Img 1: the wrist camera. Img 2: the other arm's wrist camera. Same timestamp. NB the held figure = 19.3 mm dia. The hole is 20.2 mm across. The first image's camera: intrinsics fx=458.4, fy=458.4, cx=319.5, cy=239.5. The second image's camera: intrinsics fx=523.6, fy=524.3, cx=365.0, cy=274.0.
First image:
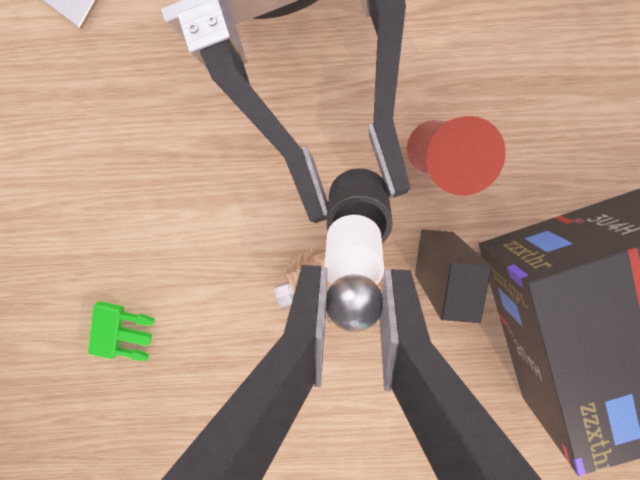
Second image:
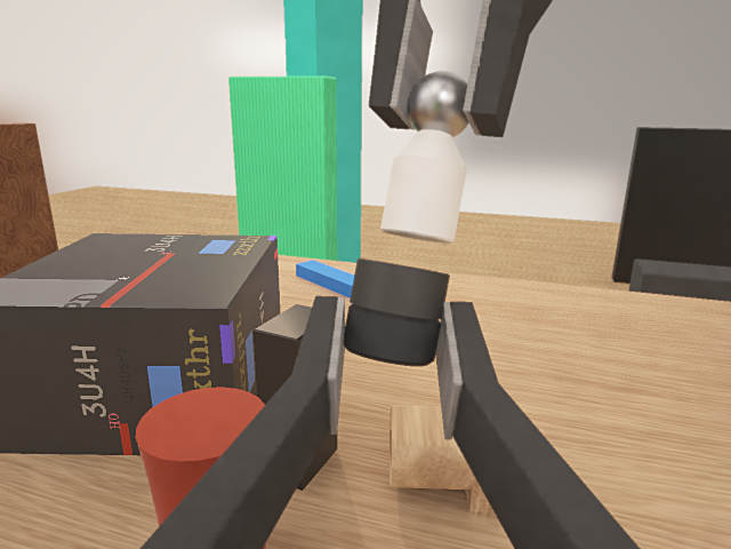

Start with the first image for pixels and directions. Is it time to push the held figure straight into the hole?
Not yet. Shift the held figure 2.1 mm right. Then slide it straight in.
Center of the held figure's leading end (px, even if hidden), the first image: (353, 237)
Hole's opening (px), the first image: (359, 225)
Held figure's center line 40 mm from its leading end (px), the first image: (354, 315)
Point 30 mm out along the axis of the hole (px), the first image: (360, 276)
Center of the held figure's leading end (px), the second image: (416, 237)
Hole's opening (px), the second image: (403, 265)
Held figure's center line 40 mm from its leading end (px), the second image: (444, 85)
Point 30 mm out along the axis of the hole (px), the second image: (424, 152)
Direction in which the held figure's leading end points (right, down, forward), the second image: [-0.18, 0.98, 0.02]
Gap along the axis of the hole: 7.9 mm
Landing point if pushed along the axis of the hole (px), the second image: (411, 267)
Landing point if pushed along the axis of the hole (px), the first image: (353, 225)
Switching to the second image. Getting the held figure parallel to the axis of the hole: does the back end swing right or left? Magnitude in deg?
0°
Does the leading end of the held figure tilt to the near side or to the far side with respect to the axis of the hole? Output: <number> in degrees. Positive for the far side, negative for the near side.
0
